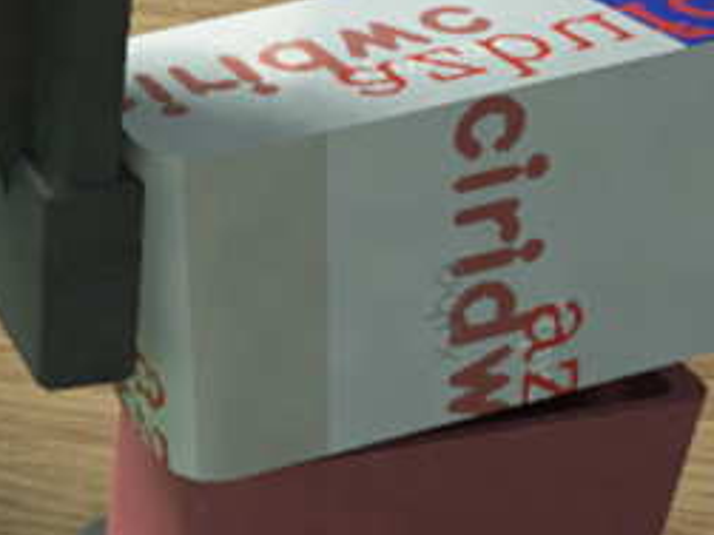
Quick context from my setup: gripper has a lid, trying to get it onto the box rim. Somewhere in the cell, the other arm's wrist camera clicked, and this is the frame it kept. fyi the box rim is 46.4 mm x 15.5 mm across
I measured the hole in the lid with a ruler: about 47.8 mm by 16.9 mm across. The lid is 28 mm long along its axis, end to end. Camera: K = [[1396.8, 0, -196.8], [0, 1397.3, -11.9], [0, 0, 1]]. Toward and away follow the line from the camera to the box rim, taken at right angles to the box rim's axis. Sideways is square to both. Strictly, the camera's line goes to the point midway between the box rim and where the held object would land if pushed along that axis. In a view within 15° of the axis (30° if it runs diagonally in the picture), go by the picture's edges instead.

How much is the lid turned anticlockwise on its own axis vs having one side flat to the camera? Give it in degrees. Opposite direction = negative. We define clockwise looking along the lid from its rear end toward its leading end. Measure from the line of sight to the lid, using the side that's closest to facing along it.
34
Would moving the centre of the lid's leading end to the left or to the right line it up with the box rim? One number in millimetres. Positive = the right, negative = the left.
0.3
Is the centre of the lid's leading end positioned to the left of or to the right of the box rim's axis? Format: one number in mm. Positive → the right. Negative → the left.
-0.3
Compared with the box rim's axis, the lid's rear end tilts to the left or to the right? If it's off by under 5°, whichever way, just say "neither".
left
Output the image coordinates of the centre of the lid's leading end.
(414, 339)
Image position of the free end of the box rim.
(410, 373)
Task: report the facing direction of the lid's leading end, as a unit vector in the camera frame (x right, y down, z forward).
[0.14, 0.92, 0.37]
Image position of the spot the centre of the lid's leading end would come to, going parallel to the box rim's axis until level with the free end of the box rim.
(407, 374)
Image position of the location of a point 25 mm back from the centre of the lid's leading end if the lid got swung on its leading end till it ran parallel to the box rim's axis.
(469, 72)
